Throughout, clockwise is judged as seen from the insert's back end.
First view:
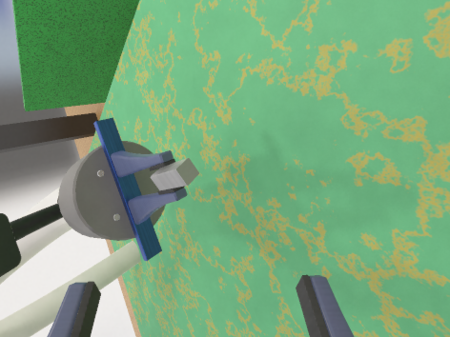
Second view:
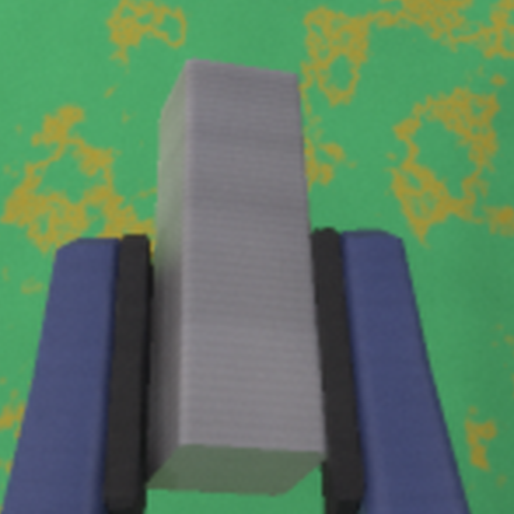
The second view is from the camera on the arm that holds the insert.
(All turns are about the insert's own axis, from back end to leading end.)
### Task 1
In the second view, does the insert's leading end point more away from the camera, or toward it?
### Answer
Away
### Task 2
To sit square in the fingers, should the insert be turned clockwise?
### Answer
No
